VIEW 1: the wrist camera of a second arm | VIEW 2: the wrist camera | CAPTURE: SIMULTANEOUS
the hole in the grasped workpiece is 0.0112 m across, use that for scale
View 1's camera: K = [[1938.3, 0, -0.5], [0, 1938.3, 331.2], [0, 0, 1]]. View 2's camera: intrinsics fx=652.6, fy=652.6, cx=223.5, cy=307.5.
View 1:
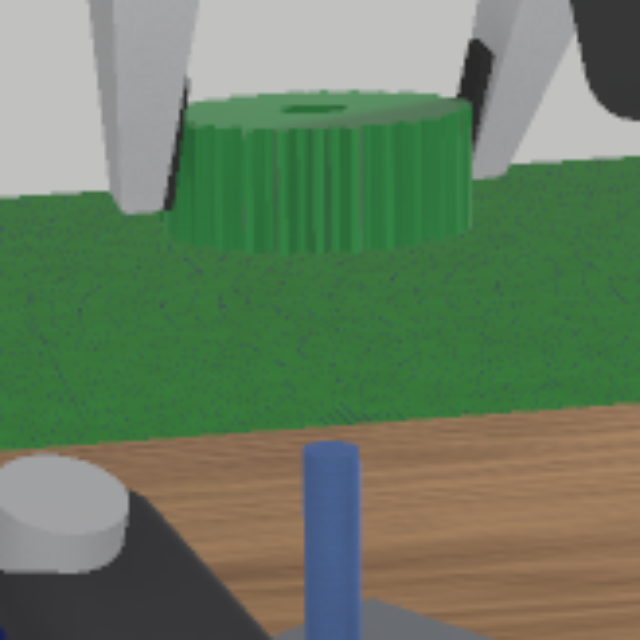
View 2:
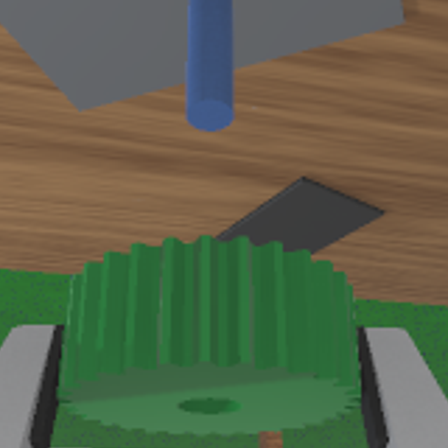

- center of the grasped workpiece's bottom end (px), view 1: [314, 224]
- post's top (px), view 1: [331, 449]
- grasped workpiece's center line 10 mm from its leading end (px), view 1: [313, 164]
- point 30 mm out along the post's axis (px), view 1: [329, 272]
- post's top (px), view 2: [209, 116]
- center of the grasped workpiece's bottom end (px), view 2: [211, 302]
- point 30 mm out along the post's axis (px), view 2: [208, 254]
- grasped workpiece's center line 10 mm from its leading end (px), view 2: [210, 355]
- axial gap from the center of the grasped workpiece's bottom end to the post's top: 37.3 mm
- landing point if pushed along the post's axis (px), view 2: [212, 130]
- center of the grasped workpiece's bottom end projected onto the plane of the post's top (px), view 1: [317, 442]
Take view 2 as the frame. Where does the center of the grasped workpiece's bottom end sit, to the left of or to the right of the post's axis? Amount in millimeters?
right, 0.5 mm
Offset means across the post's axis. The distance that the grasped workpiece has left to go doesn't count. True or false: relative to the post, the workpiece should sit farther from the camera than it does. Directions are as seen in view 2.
False
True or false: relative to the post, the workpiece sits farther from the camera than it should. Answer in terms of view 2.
True
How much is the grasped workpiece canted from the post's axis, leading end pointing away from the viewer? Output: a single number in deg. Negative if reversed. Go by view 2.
0
